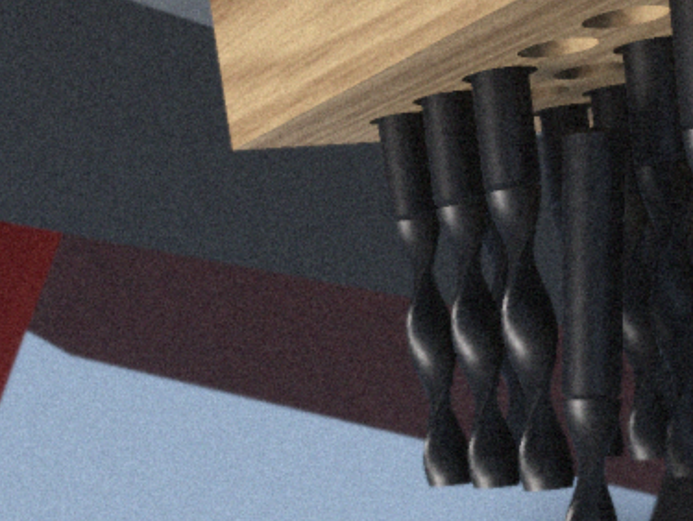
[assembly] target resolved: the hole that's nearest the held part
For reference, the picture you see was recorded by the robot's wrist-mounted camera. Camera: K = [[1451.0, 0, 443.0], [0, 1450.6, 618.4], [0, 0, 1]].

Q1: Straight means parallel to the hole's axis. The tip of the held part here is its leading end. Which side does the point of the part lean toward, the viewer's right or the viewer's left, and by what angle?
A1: The viewer's right, 6.8°
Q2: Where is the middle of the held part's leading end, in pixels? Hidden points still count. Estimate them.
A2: (594, 130)
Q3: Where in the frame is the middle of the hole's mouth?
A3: (558, 48)
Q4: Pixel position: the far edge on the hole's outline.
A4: (559, 55)
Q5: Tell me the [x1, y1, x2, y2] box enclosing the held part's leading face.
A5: [569, 126, 618, 134]
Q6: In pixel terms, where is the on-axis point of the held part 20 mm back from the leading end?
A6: (592, 327)
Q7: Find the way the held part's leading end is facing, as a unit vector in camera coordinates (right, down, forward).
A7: [-0.01, -0.98, -0.18]
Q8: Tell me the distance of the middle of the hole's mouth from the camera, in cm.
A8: 16.0 cm
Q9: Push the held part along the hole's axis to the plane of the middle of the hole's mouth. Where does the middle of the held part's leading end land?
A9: (584, 44)
